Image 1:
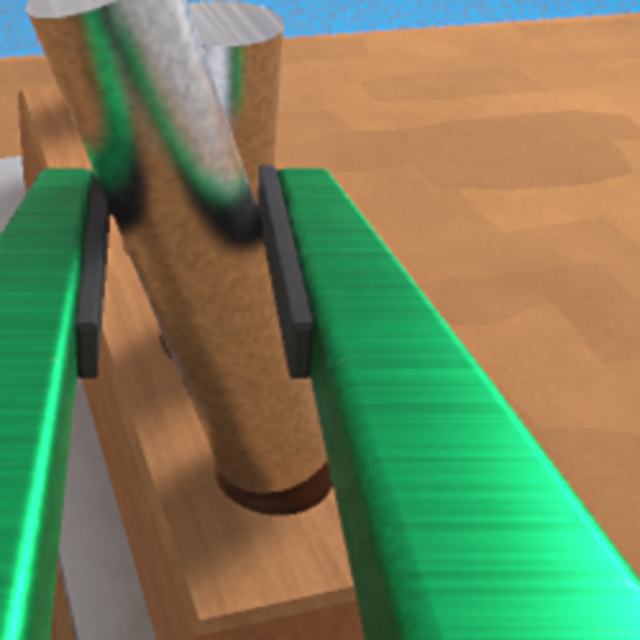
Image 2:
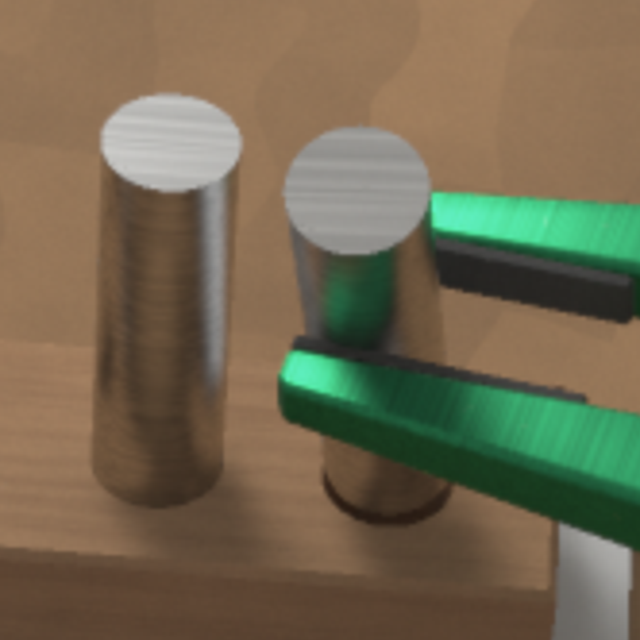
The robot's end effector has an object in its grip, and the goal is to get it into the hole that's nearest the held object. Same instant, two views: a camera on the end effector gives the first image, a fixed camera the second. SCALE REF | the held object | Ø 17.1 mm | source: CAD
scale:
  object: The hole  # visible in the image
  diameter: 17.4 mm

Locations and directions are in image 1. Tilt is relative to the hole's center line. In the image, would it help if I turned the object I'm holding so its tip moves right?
No
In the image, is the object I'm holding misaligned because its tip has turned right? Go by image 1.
Yes
